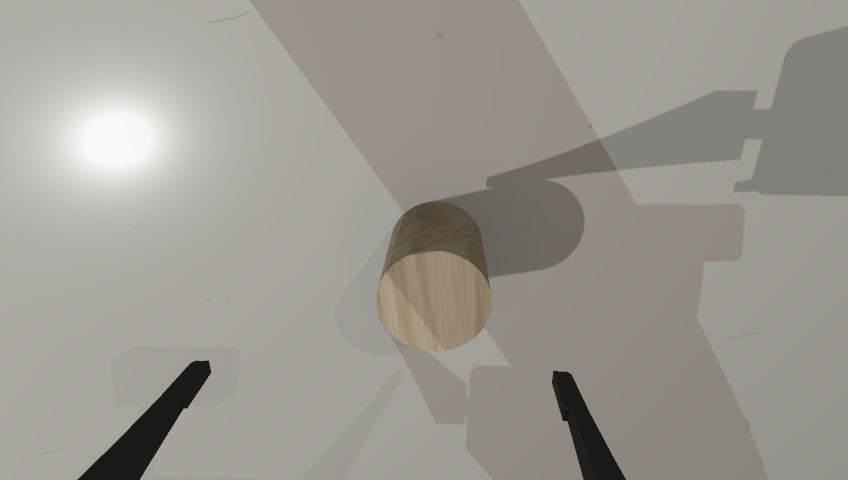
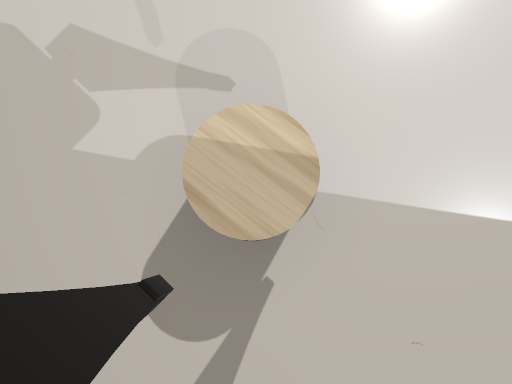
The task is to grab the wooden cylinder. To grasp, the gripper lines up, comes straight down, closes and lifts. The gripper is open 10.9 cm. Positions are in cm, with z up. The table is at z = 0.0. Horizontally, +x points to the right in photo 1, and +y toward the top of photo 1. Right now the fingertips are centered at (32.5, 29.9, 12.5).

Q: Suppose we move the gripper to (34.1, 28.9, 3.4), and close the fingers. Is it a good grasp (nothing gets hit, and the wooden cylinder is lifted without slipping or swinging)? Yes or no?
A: Yes

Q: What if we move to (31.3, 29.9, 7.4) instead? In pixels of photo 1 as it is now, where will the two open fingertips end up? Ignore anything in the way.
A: (235, 289) and (500, 296)

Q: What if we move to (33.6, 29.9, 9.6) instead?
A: (273, 319) and (568, 327)

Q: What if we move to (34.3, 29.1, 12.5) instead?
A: (268, 386) and (606, 397)

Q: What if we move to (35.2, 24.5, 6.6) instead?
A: (340, 384) and (575, 391)

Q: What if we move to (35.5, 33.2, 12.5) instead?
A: (294, 275) and (671, 284)

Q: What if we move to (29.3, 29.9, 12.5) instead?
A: (115, 364) and (452, 374)

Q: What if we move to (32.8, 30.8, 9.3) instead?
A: (251, 292) and (547, 300)

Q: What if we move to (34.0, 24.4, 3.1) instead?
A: (330, 343) and (537, 348)
